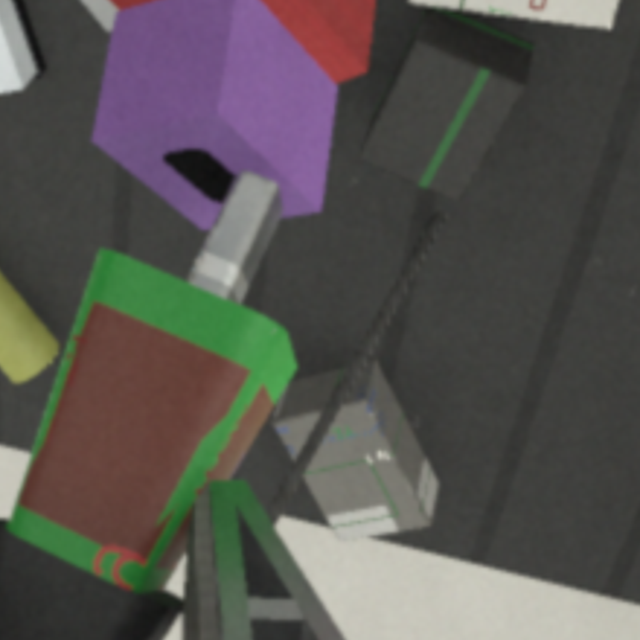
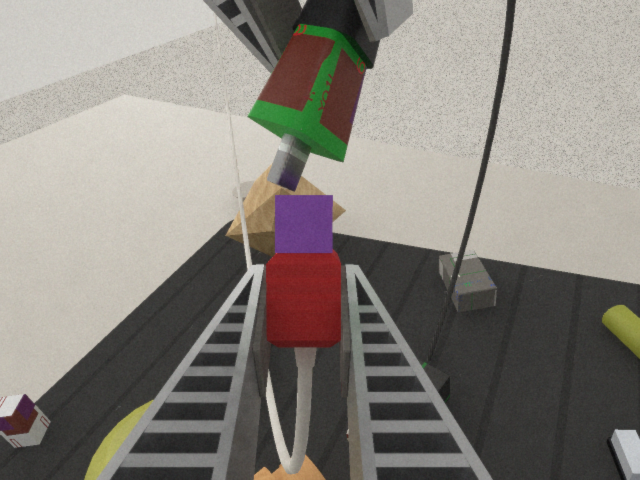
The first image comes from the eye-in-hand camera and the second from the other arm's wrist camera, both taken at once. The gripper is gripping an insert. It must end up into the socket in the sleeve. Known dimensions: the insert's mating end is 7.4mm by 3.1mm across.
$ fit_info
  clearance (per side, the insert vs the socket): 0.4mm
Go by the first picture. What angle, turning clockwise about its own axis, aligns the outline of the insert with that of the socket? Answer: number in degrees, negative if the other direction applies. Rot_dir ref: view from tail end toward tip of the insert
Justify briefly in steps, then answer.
Across its tip, its midline runs from (242, 181) to (282, 198)
Matched to the socket, that would run from (245, 185) to (279, 194)
So it's rolled about 29° clockwise
Answer: -29
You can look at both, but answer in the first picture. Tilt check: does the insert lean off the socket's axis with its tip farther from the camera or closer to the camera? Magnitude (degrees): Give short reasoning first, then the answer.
If it were straight, the insert would be seen about 63° from end-on
It's seen about 77° from end-on
Its tail end leans 77 - 63 = 14° farther from the camera, so its tip points closer to the camera
Answer: 14 degrees closer
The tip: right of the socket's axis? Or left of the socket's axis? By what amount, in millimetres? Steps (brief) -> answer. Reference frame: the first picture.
Tip at (262, 189), socket at (209, 176)
Gap along the axis ≈ 1.9 mm
Pushed straight in, it lands at (265, 166)
Its miss has a component of 54.1 px right
Scale that way ≈ 14.07 px/mm
Offset = 54.1 / 14.07 = 3.8 mm
Answer: 3.8 mm right
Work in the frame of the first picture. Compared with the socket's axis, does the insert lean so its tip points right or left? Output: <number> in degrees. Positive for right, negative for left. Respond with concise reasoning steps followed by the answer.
Tip at (262, 189)
30 mm back along its center line: (80, 579)
If it were straight, that would be at (201, 613)
The difference has a component of 126.7 px left
At about 14.99 px/mm, that's 126.7 / 14.99 = 8.5 mm
Its tail end leans asin(8.5 / 30) = 16° that way, so its tip points right
Answer: 16
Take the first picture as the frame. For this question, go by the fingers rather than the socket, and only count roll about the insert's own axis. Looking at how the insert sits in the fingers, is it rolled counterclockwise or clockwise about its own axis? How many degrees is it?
12 degrees counterclockwise
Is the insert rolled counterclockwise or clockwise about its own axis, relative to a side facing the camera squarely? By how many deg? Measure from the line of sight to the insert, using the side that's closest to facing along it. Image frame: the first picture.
10 degrees counterclockwise
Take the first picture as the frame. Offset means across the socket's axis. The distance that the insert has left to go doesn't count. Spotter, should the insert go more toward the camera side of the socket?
No
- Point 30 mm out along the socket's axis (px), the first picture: (145, 582)
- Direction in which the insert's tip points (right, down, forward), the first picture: [0.42, -0.91, 0.00]
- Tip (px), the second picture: (280, 186)
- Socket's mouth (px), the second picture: (305, 195)
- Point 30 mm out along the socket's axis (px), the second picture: (304, 38)
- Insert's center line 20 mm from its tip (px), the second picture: (317, 89)
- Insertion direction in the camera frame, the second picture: [0.00, 1.00, 0.08]
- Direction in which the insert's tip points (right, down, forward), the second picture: [-0.36, 0.93, 0.04]
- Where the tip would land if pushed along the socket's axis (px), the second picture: (281, 195)
